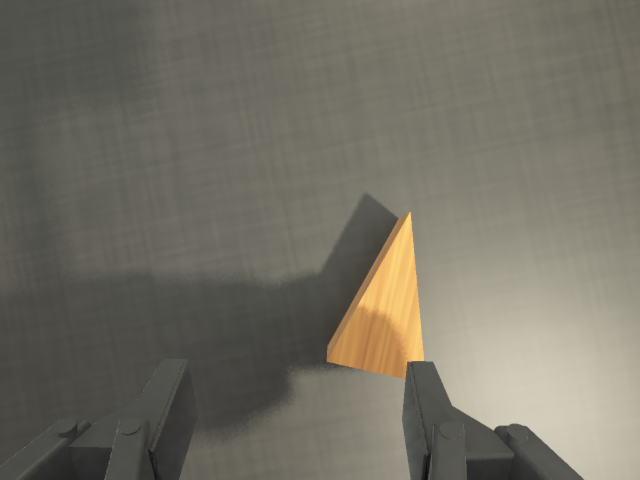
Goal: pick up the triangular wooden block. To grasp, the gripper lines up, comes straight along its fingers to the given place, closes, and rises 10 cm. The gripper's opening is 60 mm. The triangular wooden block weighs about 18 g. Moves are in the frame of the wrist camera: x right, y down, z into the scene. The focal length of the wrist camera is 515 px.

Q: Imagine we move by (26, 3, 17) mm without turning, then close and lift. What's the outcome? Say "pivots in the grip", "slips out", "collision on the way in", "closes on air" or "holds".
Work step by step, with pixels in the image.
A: Open fingertips: (288, 382) and (478, 385)
Their height above the table: 44 mm
Way in: clear.
Between the pads: nothing. They close 10 mm short of it.
Answer: closes on air

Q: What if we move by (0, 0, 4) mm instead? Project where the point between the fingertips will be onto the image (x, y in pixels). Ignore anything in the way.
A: (298, 385)

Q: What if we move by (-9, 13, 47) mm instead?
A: (280, 387)
